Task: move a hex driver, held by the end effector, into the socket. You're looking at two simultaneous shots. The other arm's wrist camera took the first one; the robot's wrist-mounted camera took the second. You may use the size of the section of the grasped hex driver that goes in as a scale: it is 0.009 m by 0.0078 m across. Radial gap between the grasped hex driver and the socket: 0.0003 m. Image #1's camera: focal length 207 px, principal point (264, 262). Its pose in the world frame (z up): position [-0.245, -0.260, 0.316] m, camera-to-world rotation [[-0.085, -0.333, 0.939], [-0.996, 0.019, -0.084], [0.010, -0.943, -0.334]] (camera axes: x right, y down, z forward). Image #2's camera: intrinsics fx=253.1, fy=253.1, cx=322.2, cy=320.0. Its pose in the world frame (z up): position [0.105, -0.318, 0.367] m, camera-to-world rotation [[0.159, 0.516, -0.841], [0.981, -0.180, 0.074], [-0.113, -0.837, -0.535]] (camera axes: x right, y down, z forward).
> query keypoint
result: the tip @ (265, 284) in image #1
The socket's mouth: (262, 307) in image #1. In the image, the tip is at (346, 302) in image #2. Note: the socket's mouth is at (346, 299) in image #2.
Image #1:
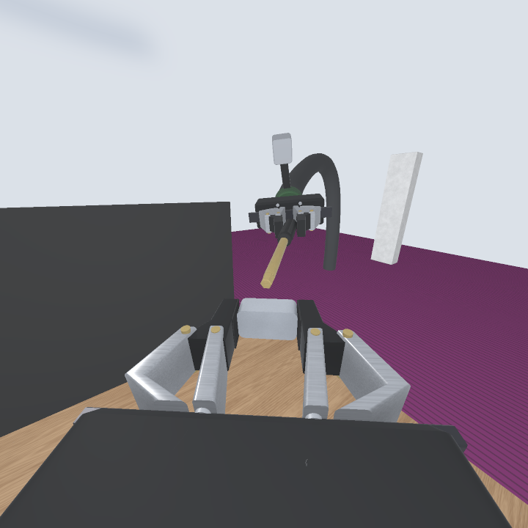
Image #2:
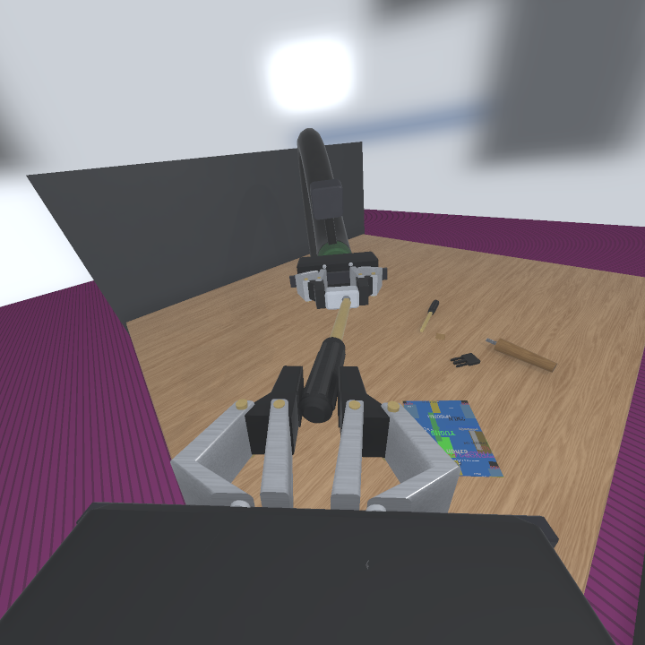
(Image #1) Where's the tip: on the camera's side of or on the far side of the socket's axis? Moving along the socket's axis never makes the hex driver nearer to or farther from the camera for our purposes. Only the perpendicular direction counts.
camera's side
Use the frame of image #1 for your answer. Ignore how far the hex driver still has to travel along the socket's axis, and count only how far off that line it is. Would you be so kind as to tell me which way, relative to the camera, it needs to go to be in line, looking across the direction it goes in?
Away from the camera
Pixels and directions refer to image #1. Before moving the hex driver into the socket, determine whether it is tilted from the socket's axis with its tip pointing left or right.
left
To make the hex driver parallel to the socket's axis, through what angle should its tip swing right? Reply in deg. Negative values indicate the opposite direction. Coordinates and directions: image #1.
7.6
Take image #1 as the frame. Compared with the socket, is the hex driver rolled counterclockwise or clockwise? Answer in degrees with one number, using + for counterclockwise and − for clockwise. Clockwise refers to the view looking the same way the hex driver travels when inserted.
-3.9
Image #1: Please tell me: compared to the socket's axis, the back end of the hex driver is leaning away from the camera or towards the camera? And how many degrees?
towards, 5.6°
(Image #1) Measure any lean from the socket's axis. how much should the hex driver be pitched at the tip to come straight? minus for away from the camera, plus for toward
+5.6°
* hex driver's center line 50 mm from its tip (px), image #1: (278, 255)
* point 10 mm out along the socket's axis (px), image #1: (264, 298)
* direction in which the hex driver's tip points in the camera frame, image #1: [-0.24, 0.47, -0.85]
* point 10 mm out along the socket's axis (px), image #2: (346, 303)
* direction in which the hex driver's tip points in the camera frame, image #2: [0.18, -0.41, 0.89]
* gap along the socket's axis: 20 mm
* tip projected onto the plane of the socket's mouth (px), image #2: (345, 294)
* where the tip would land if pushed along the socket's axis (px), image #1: (263, 299)
